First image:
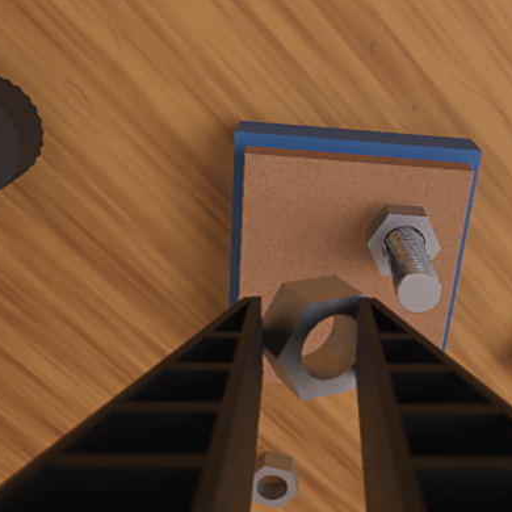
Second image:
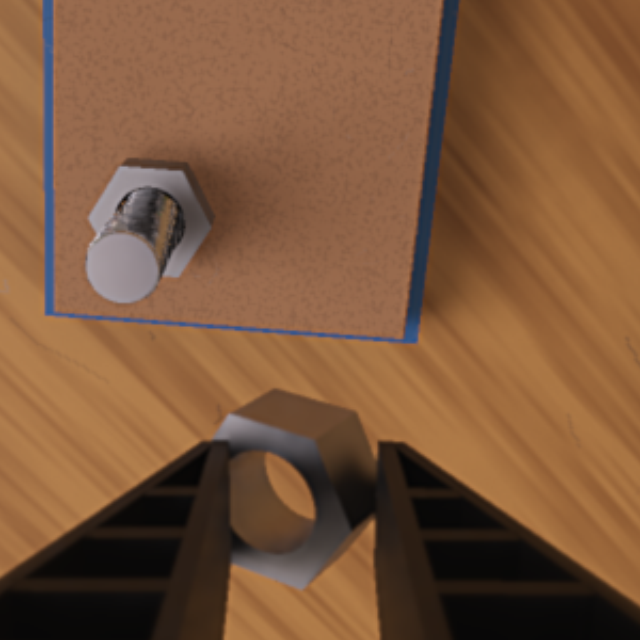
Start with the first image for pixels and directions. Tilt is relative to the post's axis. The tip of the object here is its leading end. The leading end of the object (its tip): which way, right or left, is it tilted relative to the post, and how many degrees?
Left, 29°
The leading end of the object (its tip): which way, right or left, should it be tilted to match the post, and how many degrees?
Right, 29°
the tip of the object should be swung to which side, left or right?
right
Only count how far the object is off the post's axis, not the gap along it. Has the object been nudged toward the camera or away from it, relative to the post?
Toward it
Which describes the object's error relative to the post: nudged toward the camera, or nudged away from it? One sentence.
It's nudged toward the camera.
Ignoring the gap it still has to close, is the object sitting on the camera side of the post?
Yes
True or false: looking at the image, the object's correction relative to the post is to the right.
True
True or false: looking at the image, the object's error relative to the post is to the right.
False
